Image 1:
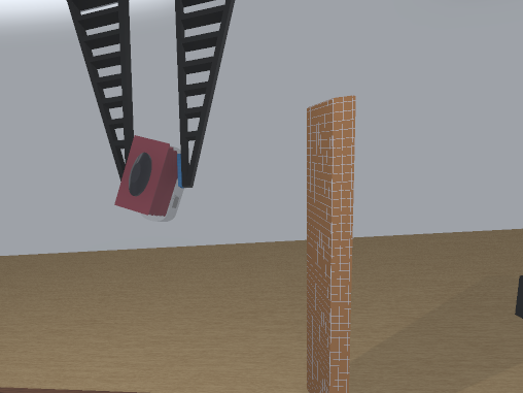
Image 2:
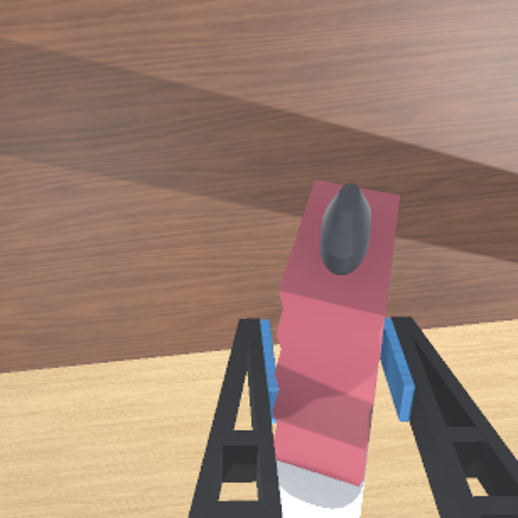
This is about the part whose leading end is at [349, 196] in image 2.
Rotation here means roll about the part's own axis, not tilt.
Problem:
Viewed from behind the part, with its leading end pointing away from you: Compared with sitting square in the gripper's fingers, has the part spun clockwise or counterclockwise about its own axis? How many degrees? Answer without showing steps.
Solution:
Counterclockwise, 20 deg
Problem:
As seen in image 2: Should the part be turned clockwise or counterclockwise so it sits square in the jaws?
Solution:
Counterclockwise
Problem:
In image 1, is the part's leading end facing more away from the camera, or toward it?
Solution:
Toward
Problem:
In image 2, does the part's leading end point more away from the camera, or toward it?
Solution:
Toward
